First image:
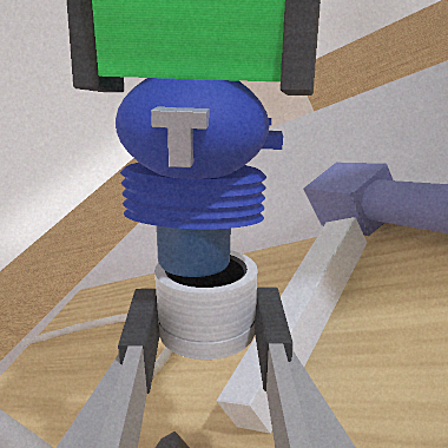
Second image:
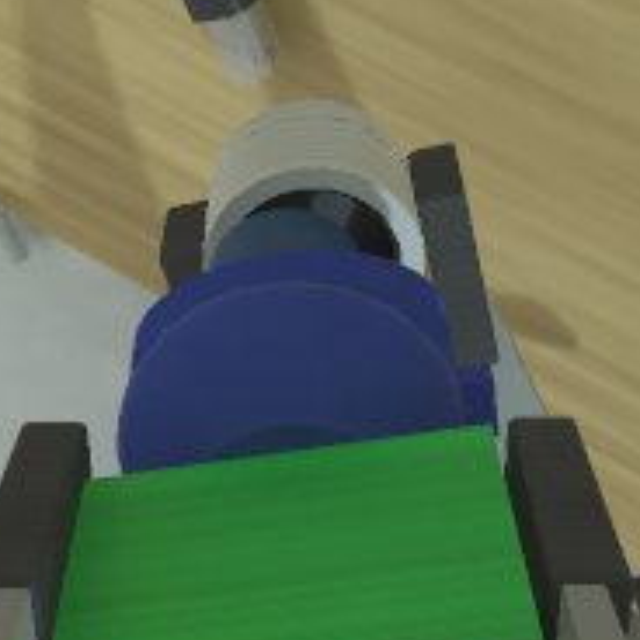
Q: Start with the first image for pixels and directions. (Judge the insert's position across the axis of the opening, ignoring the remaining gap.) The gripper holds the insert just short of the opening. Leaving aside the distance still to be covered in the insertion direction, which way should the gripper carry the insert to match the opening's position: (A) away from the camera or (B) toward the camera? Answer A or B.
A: B
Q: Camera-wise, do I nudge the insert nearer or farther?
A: nearer
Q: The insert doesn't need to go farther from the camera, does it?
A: No, it doesn't.
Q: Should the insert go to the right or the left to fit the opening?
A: It should go to the right.
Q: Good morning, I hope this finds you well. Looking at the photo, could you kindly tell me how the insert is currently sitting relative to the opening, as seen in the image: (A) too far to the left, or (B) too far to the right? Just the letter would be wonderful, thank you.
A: A
